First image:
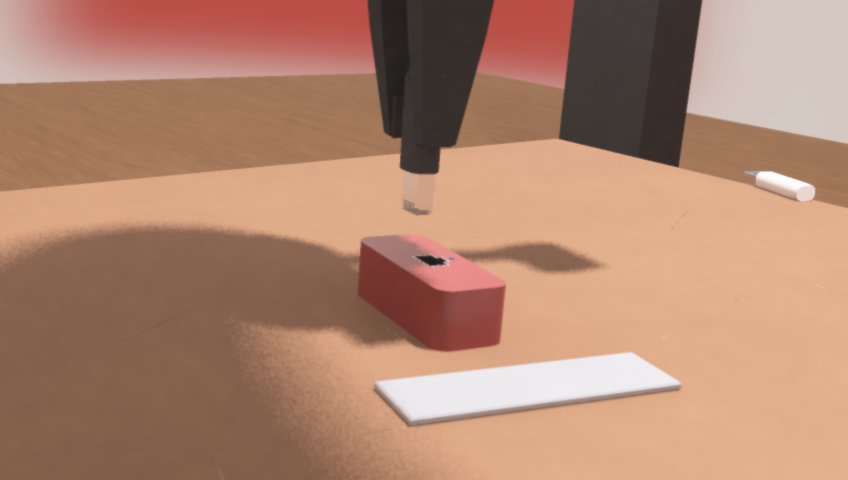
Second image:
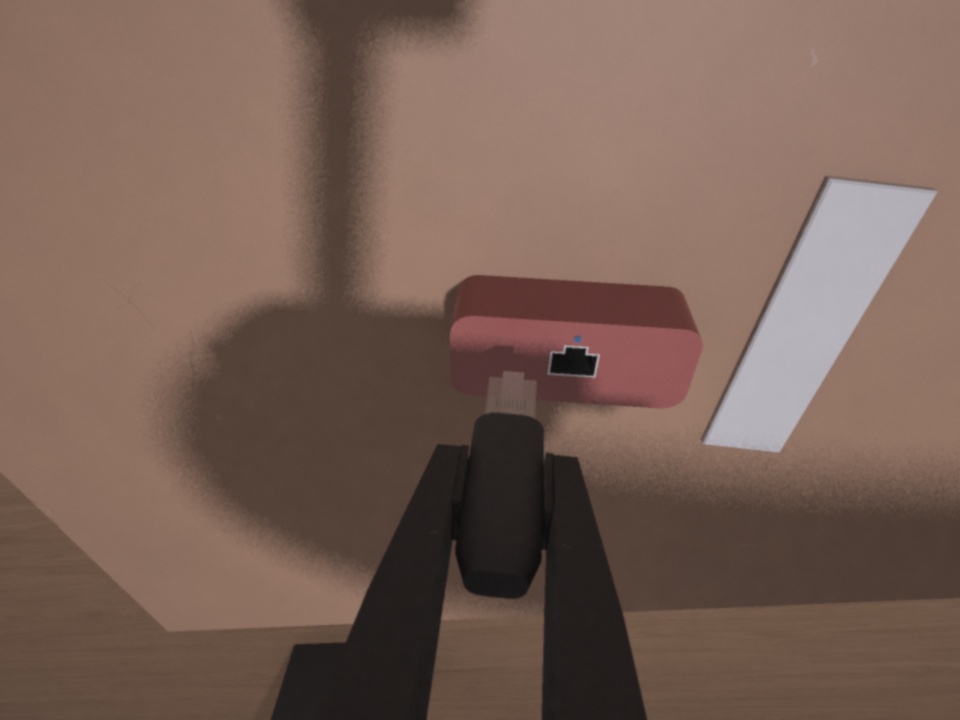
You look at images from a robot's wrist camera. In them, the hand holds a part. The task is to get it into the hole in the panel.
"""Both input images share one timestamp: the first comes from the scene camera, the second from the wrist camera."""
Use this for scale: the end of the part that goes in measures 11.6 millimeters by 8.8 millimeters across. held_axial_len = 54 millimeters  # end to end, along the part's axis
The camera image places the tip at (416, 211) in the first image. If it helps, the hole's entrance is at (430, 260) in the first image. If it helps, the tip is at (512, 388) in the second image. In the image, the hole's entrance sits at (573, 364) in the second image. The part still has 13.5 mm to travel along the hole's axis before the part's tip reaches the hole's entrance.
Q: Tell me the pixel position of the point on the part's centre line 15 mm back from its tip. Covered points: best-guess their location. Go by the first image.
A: (419, 170)
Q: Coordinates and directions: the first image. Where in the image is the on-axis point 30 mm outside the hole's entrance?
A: (437, 177)
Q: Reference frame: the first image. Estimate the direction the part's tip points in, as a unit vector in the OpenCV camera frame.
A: [-0.07, 0.97, 0.23]
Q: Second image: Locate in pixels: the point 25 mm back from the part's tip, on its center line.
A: (505, 463)
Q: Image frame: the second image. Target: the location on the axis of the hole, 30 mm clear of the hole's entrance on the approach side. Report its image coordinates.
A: (581, 446)
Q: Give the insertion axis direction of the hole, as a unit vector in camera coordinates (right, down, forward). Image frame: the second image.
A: [0.06, -0.62, 0.78]
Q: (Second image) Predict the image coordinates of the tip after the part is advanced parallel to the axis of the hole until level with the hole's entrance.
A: (513, 355)
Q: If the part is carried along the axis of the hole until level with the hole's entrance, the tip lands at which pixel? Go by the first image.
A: (413, 247)
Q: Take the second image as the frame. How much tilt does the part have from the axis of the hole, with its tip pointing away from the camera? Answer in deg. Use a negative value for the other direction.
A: 1
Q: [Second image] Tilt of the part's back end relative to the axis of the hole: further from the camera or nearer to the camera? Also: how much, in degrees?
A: 1° nearer
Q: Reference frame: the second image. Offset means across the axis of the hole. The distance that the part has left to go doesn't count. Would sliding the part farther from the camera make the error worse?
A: No
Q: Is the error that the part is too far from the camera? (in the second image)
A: No
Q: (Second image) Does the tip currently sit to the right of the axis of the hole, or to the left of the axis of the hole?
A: Left
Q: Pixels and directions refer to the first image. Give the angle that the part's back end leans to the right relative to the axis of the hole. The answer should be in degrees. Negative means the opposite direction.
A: 0
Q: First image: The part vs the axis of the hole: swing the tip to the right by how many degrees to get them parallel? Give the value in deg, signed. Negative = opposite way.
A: 0
